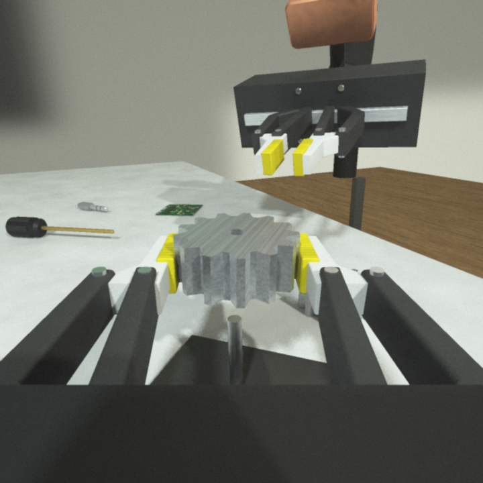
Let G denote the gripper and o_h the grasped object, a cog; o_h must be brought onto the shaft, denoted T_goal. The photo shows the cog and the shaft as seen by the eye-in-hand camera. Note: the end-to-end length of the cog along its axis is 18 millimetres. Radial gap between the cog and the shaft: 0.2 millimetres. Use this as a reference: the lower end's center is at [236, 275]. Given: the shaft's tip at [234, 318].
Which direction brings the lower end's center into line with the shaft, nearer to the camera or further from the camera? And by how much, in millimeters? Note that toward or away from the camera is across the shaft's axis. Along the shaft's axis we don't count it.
further, 0.7 mm
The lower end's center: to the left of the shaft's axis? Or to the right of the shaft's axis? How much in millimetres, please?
right, 1.5 mm
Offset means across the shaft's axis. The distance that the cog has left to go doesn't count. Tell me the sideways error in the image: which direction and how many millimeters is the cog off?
Right, 1.5 mm
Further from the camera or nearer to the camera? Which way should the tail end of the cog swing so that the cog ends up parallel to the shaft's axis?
further
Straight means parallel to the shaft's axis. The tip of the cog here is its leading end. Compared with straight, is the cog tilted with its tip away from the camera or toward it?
It's tilted with its tip away from the camera.
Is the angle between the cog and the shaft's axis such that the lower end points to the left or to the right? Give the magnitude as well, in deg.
left, 1°
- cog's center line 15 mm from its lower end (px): [236, 240]
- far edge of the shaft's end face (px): [234, 314]
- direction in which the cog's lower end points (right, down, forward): [0.00, 0.92, 0.38]
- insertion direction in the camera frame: [0.03, 0.94, 0.33]
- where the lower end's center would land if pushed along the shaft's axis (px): [238, 319]
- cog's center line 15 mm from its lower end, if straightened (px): [235, 239]
